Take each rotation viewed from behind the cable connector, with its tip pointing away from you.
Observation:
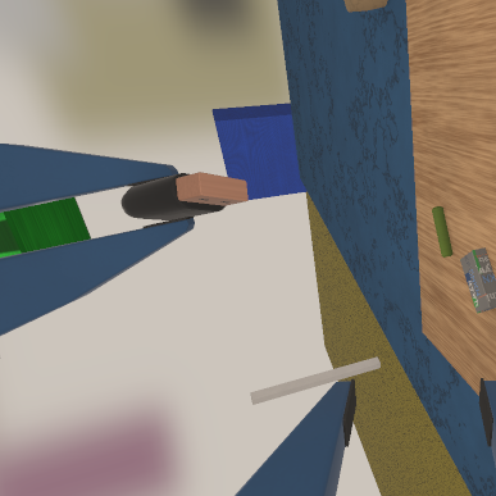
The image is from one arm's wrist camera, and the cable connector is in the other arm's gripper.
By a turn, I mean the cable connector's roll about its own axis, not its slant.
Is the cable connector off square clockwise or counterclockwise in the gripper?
Counterclockwise
